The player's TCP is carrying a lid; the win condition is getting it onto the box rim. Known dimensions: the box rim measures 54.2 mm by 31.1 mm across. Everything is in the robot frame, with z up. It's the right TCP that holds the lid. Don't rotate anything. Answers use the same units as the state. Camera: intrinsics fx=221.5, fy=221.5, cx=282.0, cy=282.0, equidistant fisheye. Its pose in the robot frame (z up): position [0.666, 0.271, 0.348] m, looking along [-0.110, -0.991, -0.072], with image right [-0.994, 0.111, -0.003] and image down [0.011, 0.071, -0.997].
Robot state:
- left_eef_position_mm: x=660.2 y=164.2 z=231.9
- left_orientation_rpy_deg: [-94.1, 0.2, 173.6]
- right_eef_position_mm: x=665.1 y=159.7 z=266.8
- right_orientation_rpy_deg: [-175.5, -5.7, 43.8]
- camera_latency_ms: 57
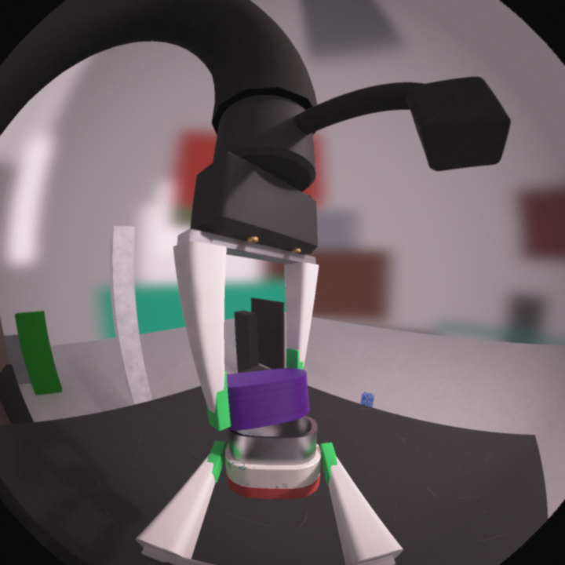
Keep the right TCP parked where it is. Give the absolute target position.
x=665.1 y=159.7 z=266.8
